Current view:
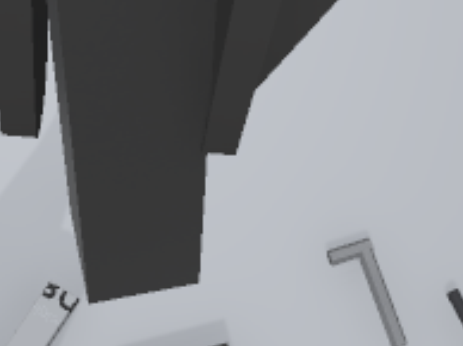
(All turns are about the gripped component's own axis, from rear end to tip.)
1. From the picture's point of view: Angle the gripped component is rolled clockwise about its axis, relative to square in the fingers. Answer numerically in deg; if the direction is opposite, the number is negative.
-15
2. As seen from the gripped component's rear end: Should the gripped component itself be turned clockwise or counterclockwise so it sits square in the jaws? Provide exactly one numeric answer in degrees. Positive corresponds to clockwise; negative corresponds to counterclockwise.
15
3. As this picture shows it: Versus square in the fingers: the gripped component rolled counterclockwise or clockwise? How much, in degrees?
15 deg counterclockwise
